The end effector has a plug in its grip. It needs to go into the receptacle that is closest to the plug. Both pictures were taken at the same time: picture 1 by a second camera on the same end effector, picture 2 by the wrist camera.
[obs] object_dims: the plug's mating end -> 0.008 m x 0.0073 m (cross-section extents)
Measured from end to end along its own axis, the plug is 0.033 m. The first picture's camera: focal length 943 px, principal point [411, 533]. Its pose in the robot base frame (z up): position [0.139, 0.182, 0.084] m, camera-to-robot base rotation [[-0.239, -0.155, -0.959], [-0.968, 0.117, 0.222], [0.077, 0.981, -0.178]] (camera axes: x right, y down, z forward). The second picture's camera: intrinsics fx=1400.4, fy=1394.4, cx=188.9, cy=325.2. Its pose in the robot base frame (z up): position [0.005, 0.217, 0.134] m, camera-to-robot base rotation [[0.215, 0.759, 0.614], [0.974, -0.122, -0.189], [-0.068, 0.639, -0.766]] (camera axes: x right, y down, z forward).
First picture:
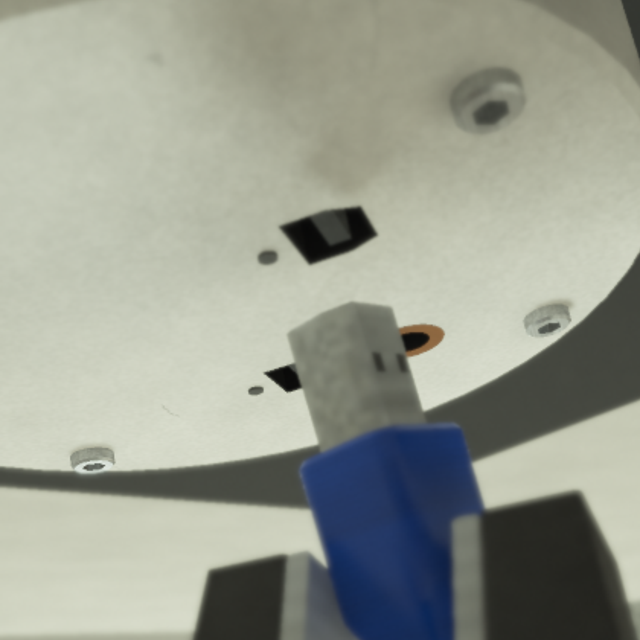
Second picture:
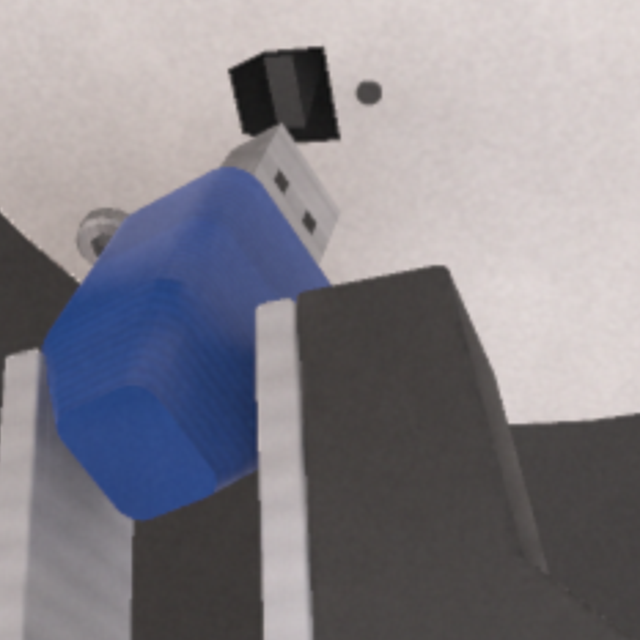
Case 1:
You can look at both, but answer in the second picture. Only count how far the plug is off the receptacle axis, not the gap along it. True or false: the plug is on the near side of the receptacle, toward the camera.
False

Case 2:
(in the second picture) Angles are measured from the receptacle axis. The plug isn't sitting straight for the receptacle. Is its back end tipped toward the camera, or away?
Toward

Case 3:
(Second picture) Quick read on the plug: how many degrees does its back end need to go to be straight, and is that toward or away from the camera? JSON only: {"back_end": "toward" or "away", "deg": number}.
{"back_end": "away", "deg": 7}

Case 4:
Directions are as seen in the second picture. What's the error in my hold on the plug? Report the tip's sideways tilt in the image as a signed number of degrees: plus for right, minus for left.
5°

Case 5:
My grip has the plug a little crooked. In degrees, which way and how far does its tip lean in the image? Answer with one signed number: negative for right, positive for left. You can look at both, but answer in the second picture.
-5°

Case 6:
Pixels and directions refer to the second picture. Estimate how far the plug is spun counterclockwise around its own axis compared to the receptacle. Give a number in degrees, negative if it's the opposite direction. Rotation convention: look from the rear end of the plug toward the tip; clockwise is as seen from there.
25
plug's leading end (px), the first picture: [343, 318]
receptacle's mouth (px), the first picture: [331, 234]
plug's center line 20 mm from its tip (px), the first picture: [405, 527]
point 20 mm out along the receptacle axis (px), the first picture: [375, 429]
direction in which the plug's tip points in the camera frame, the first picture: [-0.28, -0.96, 0.07]
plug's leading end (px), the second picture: [271, 187]
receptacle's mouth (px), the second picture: [283, 98]
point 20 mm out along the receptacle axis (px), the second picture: [236, 255]
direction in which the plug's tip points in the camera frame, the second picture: [0.27, -0.53, 0.81]
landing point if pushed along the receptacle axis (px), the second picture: [291, 117]
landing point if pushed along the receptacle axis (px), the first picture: [322, 226]

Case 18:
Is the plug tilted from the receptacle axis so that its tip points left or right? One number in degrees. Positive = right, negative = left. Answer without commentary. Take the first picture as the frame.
-4

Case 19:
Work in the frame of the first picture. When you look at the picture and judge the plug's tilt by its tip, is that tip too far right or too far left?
The tip is too far left.
